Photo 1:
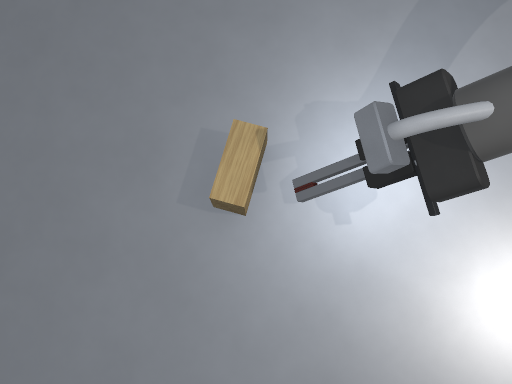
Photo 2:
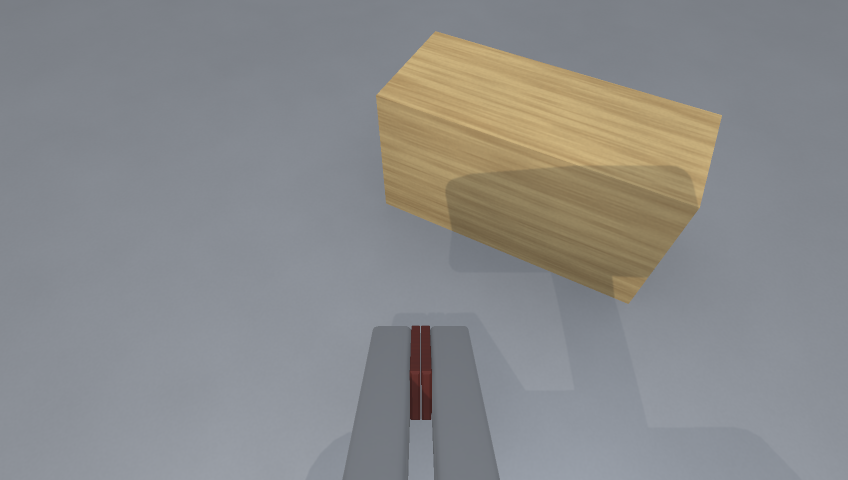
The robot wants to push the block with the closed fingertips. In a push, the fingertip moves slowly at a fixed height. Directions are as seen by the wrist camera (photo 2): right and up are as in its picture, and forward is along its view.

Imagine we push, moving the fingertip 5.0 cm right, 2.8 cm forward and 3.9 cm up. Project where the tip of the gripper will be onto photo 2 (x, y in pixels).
[580, 202]

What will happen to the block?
It slides, and turns counterclockwise by about 35° (seen from above).

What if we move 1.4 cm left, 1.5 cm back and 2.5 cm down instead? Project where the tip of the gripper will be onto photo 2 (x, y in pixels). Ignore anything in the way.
[359, 472]

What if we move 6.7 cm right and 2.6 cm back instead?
[753, 375]

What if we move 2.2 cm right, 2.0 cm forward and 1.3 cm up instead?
[494, 287]
